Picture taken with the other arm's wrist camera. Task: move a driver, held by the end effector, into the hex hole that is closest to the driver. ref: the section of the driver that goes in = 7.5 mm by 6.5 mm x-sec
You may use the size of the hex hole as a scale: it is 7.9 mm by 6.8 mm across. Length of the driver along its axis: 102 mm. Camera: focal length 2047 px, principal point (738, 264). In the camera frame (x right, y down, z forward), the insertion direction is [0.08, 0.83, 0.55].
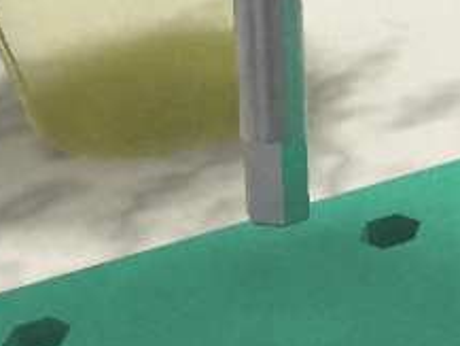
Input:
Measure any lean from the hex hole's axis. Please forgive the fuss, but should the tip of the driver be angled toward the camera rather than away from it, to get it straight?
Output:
No

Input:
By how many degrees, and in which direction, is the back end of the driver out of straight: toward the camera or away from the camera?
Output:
12.5°, away from the camera

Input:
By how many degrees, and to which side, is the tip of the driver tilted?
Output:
9.5° to the left

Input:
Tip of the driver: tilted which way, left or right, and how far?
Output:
9.5° to the left

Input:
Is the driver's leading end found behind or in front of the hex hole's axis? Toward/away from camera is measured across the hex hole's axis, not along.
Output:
in front

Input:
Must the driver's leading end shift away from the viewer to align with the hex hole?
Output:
yes
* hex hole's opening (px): (389, 231)
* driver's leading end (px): (278, 218)
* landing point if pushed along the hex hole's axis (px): (288, 263)
